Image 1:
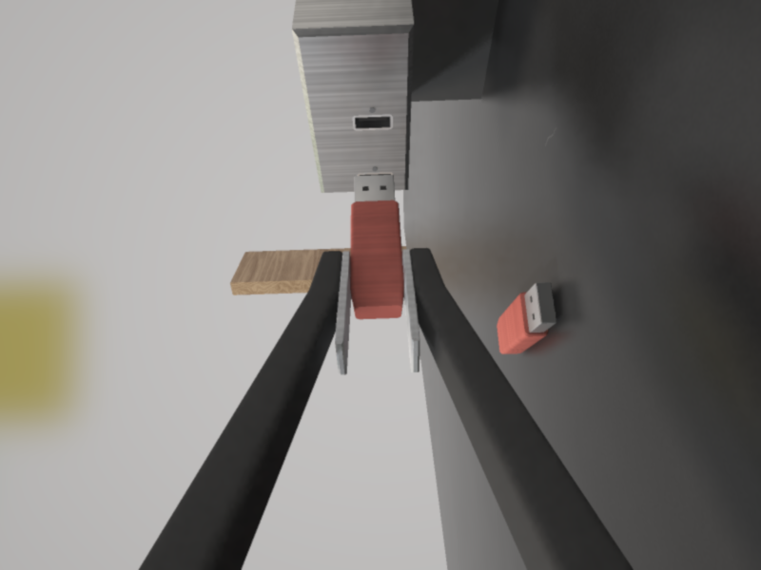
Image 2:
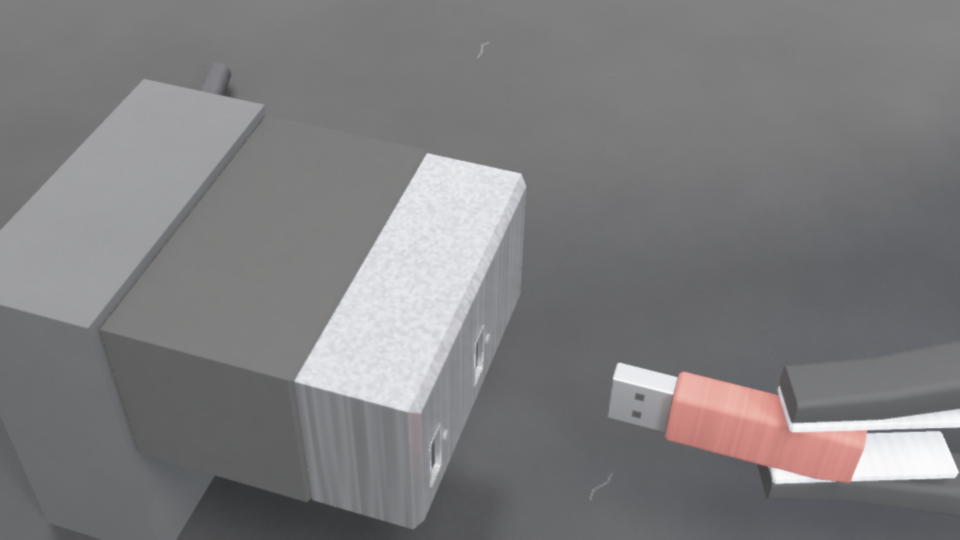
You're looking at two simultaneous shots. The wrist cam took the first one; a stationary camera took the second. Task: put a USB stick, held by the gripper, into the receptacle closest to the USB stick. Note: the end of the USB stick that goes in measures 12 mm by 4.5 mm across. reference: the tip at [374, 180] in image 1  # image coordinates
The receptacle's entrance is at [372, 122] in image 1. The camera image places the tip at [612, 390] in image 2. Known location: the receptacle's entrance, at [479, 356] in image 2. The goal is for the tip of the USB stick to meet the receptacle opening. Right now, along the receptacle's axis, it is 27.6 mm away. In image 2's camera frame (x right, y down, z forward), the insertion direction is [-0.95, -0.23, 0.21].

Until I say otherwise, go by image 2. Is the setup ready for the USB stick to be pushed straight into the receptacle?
Yes. It's lined up and straight, so guide it straight in.
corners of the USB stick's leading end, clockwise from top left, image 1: [354, 175], [393, 174], [393, 184], [355, 186]
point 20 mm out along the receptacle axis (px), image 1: [373, 163]
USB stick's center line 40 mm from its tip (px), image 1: [377, 288]
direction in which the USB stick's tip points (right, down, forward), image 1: [-0.03, -0.83, 0.55]
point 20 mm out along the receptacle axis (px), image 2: [575, 380]
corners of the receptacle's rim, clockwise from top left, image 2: [483, 327], [482, 367], [475, 384], [475, 344]
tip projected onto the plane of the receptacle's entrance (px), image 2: [479, 356]
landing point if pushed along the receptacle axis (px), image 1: [372, 122]
